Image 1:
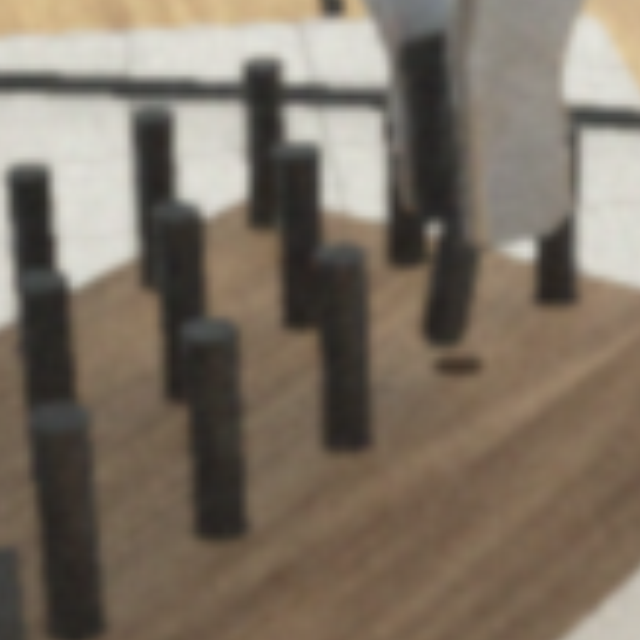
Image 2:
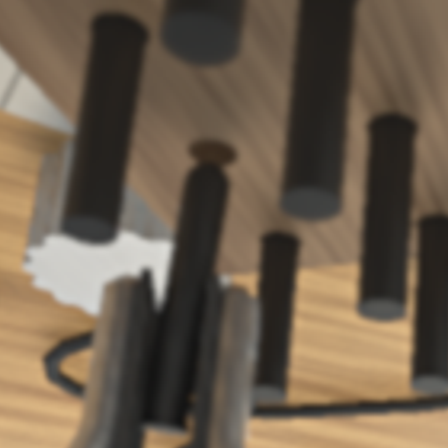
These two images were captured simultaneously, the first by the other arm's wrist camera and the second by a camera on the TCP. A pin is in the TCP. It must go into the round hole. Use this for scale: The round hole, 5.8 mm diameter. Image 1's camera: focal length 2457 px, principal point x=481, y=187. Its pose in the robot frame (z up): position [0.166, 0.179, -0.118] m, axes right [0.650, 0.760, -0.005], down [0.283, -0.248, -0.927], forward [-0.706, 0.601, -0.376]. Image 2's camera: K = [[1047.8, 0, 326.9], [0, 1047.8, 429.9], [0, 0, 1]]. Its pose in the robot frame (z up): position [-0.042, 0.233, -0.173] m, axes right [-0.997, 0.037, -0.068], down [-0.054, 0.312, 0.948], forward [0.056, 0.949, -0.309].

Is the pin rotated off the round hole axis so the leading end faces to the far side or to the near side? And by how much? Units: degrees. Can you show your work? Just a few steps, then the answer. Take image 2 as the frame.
If it were straight, the pin would be seen about 58° from end-on
It's seen about 68° from end-on
Its rear end leans 68 - 58 = 10° to the far side, so its leading end points to the near side
=> near side, 10°
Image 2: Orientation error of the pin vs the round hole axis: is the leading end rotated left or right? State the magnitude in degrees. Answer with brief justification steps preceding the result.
Leading end at x=211, y=163
30 mm back along its center line: x=162, y=429
If it were straight, that would be at x=180, y=420
The difference has a component of 17.2 px left
At about 9.75 px/mm, that's 17.2 / 9.75 = 1.8 mm
Its rear end leans asin(1.8 / 30) = 3° that way, so its leading end points right
=> right, 3°
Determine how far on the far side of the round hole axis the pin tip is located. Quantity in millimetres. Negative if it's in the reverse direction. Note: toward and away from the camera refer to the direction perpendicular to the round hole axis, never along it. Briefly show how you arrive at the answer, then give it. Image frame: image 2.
Image 2: leading end at x=211, y=163, round hole at x=213, y=153
Image 1: leading end at x=440, y=347, round hole at x=457, y=365
Let g be the gap along the axis, d the offset away from image 2's camera, and s the offset to the right in image 2
s ≈ -0.1 mm
In image 2 it looks 1.1 mm out along the axis: 0.85 g + 0.53 d = 1.1
In image 1 it looks -1.9 mm across the axis (right is positive): 0.88 d - 0.47 s = -1.9
Solving: g = 2.7 mm, d = -2.2 mm
=> -2.2
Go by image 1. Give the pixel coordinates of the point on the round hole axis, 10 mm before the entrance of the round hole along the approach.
x=457, y=282
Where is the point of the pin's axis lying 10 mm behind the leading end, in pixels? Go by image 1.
x=455, y=264
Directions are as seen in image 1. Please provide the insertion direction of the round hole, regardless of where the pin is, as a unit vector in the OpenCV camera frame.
[0.00, 0.93, 0.38]
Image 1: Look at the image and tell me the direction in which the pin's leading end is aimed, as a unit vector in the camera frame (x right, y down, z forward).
[-0.17, 0.92, 0.34]
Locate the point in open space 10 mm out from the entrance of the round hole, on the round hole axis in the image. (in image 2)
x=203, y=232
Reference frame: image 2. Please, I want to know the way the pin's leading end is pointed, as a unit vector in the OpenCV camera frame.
[0.15, -0.98, 0.15]
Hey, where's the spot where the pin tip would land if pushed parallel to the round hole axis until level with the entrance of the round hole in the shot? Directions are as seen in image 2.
x=213, y=142
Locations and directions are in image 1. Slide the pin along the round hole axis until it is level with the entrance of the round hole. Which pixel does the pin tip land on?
x=440, y=370
